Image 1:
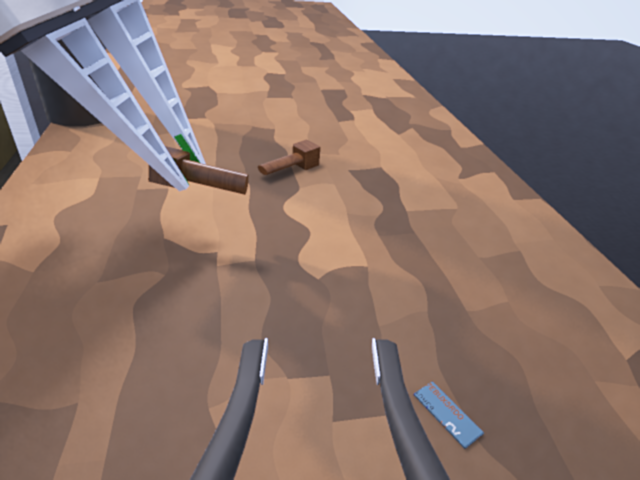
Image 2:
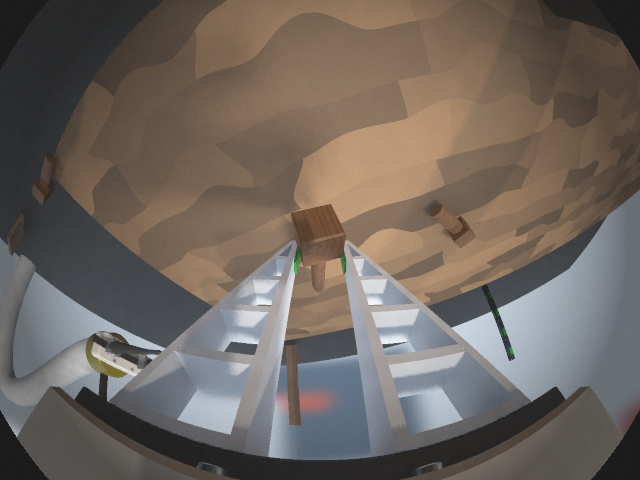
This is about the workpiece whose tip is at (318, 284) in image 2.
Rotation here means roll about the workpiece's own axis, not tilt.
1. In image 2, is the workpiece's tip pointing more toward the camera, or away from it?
away

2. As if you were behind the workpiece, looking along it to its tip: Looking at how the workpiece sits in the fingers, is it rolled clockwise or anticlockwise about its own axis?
anticlockwise

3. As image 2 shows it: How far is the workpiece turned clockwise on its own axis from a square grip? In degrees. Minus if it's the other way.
-17
